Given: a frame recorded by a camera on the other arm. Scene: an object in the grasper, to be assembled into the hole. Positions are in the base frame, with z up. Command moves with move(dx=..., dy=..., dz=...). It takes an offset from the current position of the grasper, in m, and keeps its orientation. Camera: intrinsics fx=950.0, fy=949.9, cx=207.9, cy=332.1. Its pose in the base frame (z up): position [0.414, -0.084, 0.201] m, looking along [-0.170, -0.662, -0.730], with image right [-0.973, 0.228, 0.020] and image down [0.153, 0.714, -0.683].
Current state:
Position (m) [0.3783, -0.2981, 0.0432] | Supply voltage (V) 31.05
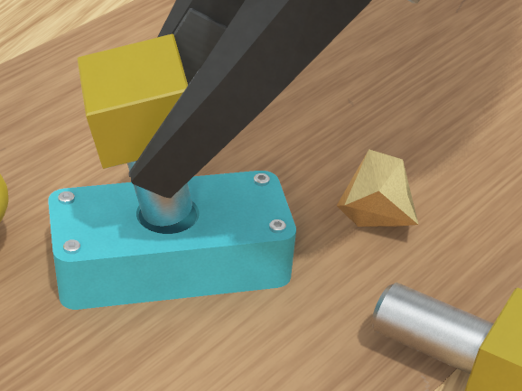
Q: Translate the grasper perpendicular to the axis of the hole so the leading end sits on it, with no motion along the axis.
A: move(dx=-0.0001, dy=-0.0009, dz=0.0000)
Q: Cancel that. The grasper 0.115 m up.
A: move(dx=0.0000, dy=0.0000, dz=0.1150)
